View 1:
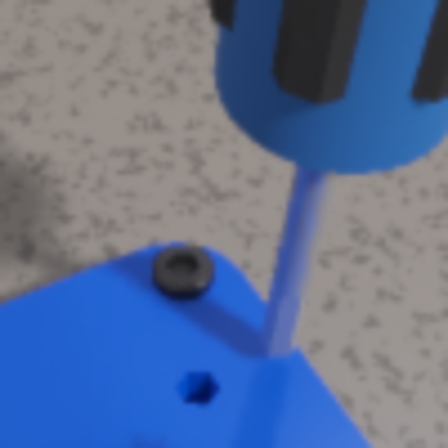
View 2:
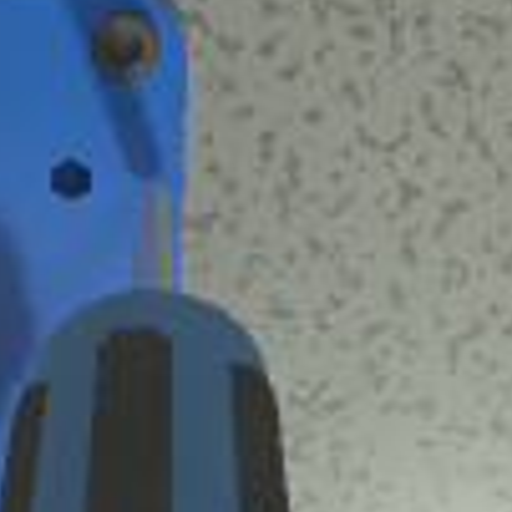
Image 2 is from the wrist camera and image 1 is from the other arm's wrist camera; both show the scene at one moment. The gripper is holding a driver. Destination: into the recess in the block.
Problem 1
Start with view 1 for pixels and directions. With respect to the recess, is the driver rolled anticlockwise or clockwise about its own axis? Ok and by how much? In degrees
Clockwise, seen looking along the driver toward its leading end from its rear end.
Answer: Unclear from this view: somewhere between 26.0° clockwise and 7.0° anticlockwise. A closer look or another angle would help.
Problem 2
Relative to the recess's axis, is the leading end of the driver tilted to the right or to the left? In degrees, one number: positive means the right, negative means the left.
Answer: -4.9
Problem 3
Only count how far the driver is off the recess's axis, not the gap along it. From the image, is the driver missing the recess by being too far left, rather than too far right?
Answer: No
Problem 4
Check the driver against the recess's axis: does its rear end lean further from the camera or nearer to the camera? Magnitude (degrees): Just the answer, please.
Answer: 4.0° nearer
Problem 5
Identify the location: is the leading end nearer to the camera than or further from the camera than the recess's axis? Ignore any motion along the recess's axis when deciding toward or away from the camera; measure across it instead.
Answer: further
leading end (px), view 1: (278, 343)
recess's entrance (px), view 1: (197, 387)
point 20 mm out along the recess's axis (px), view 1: (194, 245)
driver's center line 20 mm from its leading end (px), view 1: (308, 209)
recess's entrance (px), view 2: (70, 179)
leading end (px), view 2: (153, 200)
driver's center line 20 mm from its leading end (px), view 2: (152, 302)
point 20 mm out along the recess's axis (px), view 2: (47, 253)
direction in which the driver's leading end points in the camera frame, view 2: [0.02, -0.59, 0.81]
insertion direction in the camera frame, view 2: [0.06, -0.50, 0.86]
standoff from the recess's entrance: 2.7 mm
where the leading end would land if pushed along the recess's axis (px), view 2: (155, 191)
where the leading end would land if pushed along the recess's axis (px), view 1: (277, 361)
